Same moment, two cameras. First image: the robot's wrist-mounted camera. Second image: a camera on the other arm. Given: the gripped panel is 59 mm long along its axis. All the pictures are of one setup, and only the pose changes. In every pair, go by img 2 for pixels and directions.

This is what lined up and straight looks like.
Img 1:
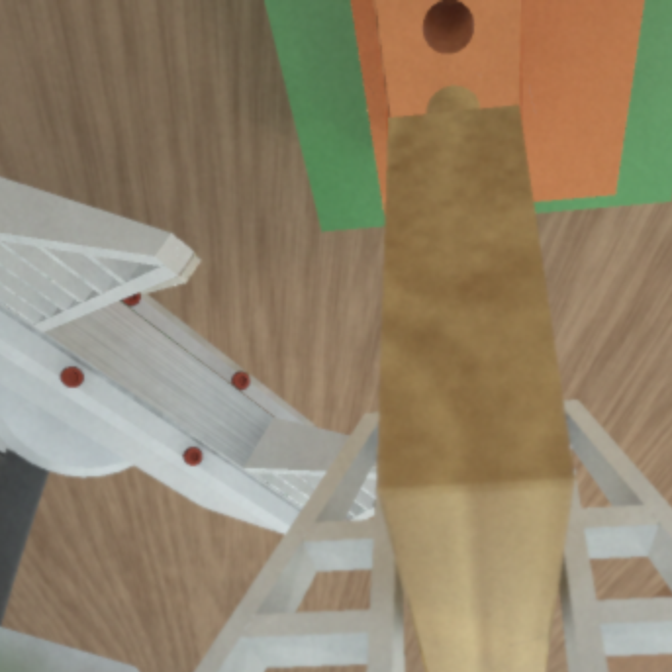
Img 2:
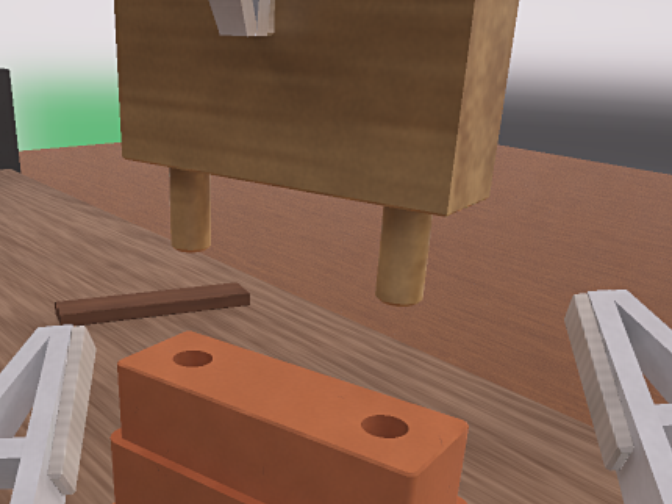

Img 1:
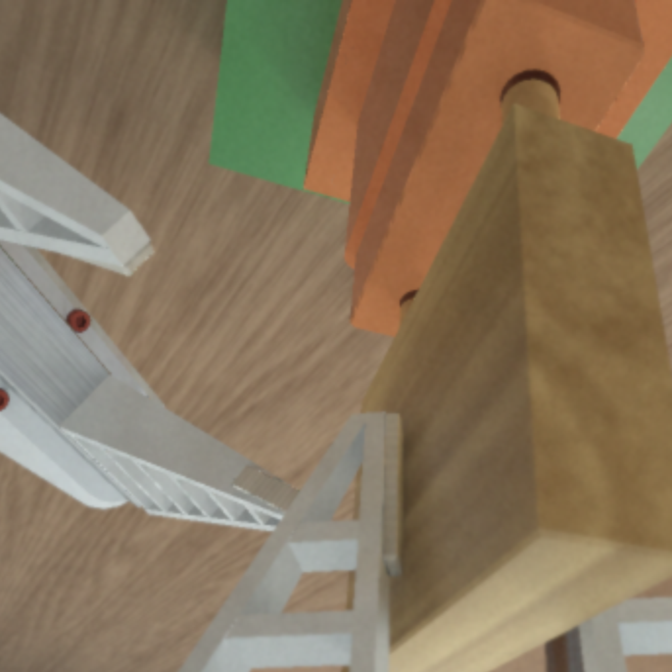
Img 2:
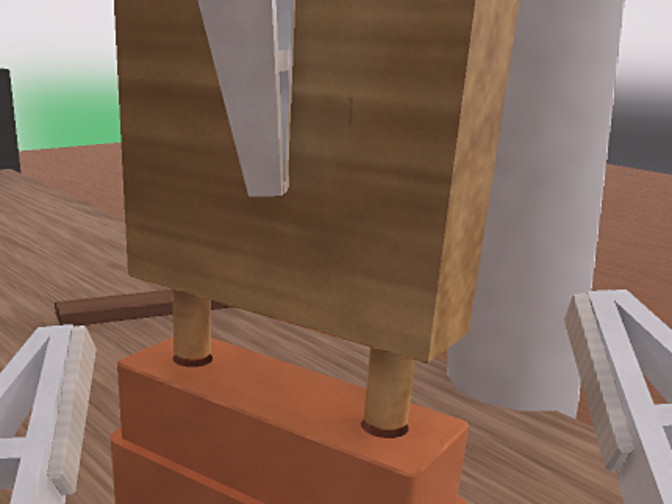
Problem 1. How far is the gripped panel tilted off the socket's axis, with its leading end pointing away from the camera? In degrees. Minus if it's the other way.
0
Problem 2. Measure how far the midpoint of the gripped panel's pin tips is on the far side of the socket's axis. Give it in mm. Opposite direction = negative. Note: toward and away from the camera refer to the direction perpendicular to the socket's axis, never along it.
-0.2
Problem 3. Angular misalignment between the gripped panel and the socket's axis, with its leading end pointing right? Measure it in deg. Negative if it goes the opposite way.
0
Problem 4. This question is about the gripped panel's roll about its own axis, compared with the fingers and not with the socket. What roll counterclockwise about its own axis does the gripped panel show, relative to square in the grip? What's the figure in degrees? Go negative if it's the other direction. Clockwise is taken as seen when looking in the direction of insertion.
-25
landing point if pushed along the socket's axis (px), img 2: [280, 390]

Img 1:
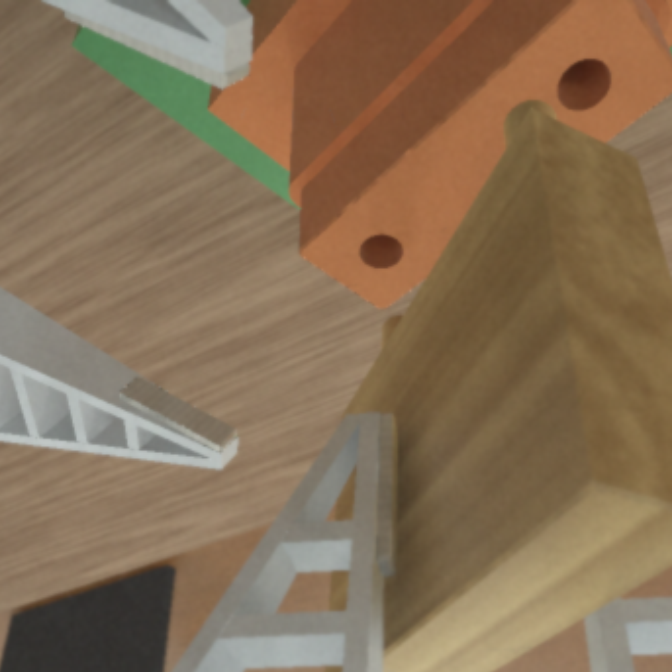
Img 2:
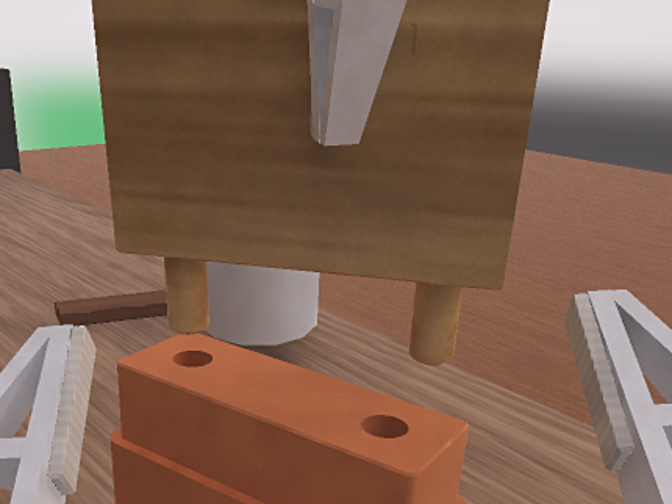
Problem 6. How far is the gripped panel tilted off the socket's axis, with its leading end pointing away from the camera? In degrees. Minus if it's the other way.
4
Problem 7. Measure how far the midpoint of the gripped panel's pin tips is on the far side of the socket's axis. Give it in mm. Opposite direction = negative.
-2.3
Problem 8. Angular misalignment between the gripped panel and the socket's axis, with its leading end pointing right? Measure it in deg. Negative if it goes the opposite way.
1
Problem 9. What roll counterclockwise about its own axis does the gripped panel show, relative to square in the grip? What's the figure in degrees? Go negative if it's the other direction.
-31
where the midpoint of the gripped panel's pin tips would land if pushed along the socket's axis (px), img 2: [302, 397]

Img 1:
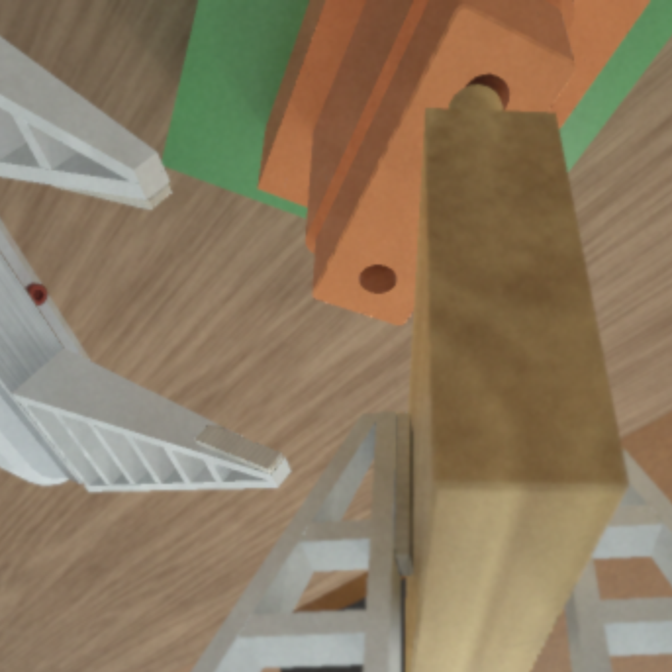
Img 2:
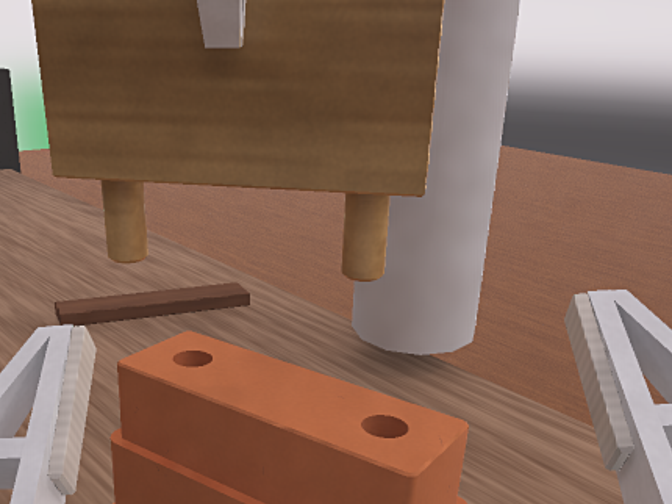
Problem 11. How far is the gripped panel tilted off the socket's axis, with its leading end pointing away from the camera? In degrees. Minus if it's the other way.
1
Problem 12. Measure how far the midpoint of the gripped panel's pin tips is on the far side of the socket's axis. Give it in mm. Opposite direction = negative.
5.3
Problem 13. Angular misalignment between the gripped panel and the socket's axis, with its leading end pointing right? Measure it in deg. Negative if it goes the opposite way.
1
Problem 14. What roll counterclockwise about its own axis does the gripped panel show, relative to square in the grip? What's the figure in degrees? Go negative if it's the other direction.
-8
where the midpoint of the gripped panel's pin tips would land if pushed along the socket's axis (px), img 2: [240, 374]

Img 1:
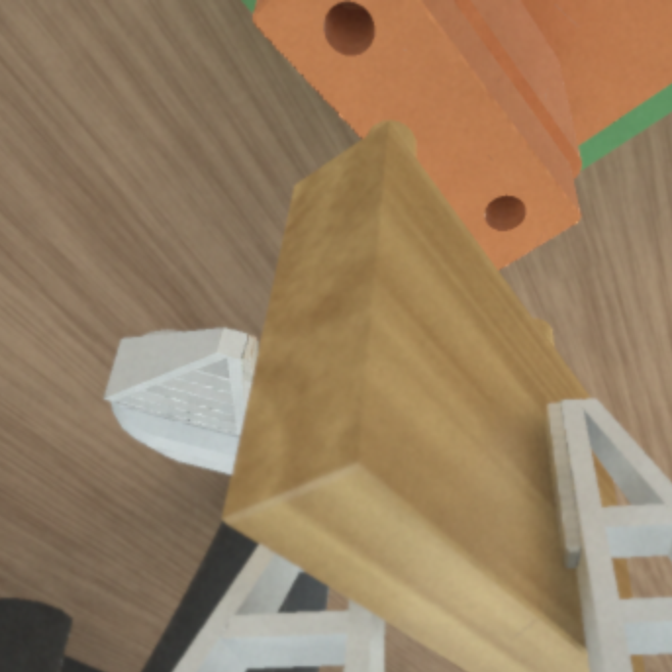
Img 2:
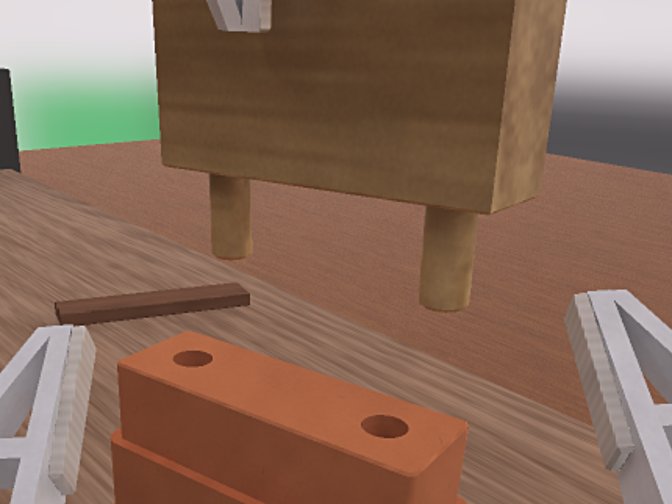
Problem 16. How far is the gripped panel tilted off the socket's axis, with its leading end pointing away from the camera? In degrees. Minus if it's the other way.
-1
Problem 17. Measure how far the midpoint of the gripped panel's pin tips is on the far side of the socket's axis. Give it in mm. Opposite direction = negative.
-3.9
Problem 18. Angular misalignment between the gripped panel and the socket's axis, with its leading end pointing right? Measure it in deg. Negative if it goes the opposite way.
2
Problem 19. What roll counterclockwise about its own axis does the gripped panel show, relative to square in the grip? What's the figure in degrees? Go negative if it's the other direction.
29
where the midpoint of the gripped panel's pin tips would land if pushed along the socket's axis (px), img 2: [318, 402]
